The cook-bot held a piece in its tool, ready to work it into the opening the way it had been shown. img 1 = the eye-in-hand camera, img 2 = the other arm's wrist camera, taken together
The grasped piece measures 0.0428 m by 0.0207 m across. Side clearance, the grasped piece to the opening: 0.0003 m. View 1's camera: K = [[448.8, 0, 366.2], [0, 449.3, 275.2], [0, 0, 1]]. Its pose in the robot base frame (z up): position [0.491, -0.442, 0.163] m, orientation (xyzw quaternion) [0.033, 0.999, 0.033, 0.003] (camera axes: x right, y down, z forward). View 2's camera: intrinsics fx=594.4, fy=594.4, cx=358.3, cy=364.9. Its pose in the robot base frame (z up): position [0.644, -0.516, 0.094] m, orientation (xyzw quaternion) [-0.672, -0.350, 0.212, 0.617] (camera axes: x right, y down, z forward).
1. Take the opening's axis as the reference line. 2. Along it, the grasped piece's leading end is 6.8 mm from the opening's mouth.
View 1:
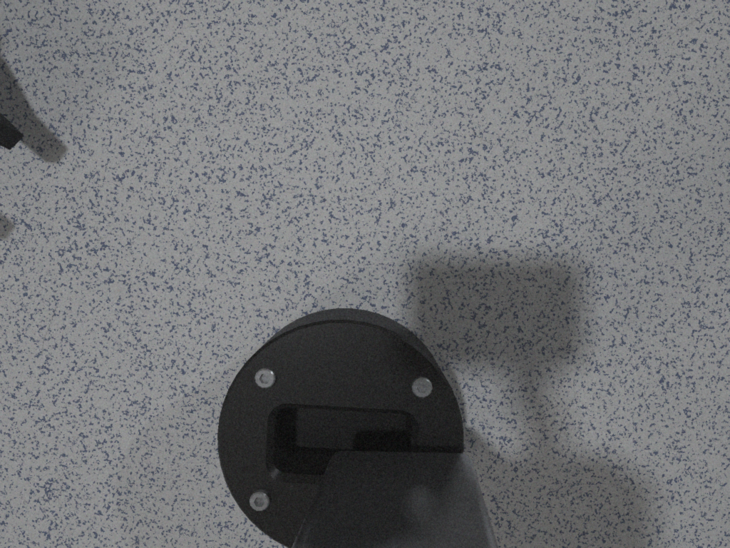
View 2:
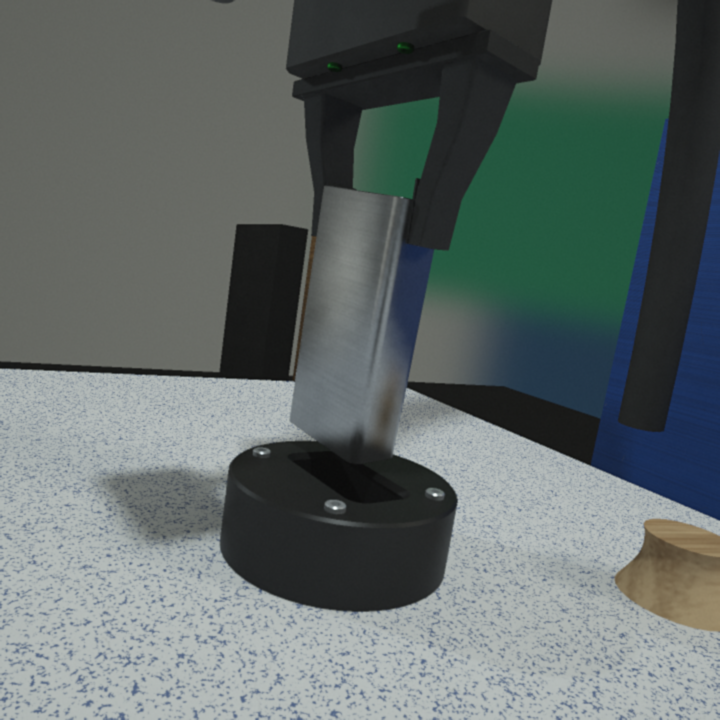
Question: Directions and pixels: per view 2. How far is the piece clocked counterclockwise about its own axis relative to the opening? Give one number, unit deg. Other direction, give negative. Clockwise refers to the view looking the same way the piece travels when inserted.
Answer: +5
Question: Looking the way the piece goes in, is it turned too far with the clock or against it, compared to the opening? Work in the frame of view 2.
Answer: Against it
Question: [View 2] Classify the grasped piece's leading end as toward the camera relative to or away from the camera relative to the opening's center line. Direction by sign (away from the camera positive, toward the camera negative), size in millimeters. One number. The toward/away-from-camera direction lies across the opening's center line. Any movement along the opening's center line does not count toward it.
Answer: +19.6
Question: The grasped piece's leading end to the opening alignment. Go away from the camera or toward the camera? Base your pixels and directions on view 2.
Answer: Toward
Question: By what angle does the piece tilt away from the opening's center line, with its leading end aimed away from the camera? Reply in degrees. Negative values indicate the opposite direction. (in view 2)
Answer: +6
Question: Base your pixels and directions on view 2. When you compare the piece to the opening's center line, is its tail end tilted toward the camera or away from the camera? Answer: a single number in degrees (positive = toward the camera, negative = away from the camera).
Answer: +6
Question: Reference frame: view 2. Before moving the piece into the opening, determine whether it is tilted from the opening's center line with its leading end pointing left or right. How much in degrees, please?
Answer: Left, 1°
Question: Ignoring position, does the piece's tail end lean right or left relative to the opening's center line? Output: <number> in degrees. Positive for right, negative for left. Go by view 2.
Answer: +1
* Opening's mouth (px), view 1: (342, 446)
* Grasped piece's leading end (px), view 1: (401, 486)
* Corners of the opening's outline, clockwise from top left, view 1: (274, 408), (413, 417), (409, 483), (271, 475)
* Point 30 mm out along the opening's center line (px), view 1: (334, 500)
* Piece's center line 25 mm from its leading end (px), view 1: (398, 535)
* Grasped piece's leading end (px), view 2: (338, 437)
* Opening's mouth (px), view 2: (346, 474)
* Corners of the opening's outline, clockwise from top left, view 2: (288, 455), (337, 452), (410, 495), (356, 502)
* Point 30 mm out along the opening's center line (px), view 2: (359, 389)
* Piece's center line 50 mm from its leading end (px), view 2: (361, 306)
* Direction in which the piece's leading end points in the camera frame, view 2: [-0.17, 0.95, 0.26]
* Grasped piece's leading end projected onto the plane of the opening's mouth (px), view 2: (336, 455)
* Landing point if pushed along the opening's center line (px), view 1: (399, 474)
